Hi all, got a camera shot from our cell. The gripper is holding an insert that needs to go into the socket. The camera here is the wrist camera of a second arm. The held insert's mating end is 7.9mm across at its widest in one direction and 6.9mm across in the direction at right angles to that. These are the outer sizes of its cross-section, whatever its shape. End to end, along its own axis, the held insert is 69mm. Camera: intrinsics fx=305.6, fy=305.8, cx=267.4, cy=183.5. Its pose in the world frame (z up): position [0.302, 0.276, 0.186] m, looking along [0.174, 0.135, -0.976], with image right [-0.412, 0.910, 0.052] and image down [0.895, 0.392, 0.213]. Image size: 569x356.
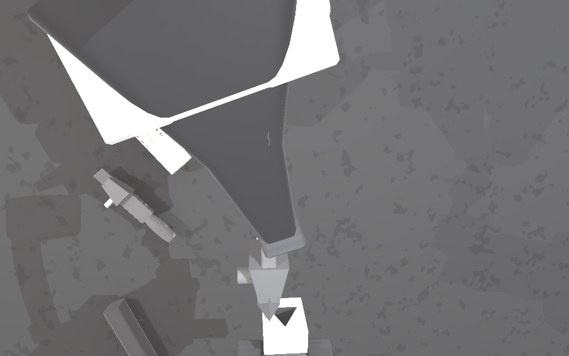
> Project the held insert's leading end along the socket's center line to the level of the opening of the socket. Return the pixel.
(269, 313)
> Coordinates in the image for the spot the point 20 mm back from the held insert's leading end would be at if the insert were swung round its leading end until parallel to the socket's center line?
(268, 260)
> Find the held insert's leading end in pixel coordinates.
(269, 310)
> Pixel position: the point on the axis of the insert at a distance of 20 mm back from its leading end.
(268, 266)
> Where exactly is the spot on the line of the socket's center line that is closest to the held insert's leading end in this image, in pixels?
(283, 310)
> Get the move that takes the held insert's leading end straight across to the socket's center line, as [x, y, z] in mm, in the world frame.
[-2.1, 4.6, 0.2]
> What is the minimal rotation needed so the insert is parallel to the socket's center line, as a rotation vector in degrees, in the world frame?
[4, -8, 0]
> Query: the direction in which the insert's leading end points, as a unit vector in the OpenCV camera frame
[0.01, 0.88, 0.47]
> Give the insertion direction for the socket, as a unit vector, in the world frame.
[0.90, 0.43, -0.13]
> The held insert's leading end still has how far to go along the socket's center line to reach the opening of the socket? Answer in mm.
1.4 mm
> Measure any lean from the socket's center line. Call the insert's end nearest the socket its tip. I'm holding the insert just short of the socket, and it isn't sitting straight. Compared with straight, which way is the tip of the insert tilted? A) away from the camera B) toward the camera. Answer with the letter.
A
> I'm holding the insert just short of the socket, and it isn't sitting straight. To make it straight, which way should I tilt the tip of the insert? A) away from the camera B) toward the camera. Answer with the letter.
B
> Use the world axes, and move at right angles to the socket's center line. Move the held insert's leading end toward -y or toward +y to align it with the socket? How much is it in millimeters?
+y, 4.6 mm
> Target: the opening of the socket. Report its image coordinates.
(283, 313)
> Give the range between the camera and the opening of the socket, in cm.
11.5 cm
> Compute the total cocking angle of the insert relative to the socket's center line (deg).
8°
